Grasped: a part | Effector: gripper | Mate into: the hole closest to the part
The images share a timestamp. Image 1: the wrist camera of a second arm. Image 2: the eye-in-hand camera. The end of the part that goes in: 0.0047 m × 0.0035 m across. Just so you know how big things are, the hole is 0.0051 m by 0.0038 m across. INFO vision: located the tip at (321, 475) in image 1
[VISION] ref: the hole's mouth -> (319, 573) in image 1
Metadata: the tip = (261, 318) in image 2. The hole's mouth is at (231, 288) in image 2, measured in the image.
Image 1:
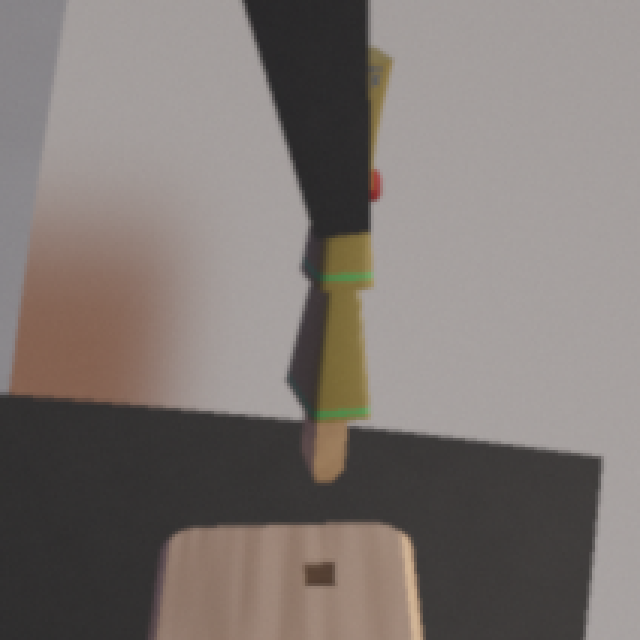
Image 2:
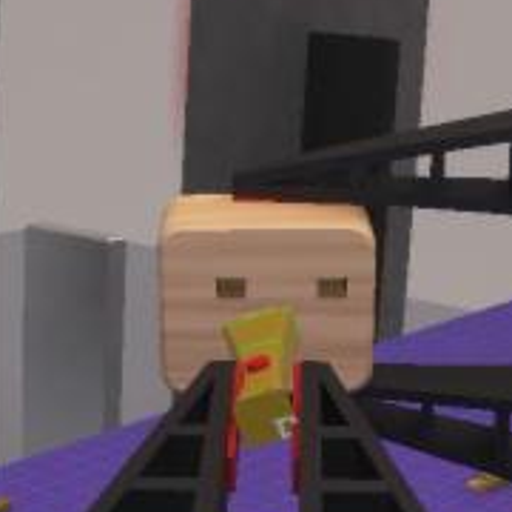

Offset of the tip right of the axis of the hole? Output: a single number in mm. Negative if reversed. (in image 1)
0
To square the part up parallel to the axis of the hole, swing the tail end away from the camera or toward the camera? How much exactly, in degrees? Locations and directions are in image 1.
0°
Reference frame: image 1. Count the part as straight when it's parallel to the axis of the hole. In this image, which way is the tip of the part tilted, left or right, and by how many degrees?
Left, 5 degrees
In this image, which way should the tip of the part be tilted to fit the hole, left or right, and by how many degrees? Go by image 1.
Right, 5 degrees
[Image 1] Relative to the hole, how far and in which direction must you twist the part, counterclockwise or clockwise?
Twist it 16° clockwise.
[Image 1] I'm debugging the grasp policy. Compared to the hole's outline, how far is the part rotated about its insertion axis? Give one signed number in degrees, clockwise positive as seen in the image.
-16°
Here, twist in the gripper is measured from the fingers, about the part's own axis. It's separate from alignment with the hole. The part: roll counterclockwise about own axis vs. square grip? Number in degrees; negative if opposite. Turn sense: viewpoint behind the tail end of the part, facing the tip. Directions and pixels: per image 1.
17
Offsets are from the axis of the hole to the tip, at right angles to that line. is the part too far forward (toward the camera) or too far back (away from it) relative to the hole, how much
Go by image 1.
too far forward, 5 mm
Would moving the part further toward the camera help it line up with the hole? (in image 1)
No
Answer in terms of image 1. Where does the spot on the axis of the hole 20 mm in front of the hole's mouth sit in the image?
(315, 426)
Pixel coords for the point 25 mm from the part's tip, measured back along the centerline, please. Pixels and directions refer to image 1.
(337, 266)
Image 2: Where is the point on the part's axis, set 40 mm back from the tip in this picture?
(264, 398)
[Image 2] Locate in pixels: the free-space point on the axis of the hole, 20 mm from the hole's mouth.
(229, 329)
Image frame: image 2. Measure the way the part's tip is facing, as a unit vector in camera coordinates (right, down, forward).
[-0.01, -0.33, 0.94]
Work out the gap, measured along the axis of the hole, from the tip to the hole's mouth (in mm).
16 mm
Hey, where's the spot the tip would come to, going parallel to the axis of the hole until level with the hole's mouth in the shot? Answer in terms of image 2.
(260, 285)
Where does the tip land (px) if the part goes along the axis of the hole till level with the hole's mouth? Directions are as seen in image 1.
(324, 596)
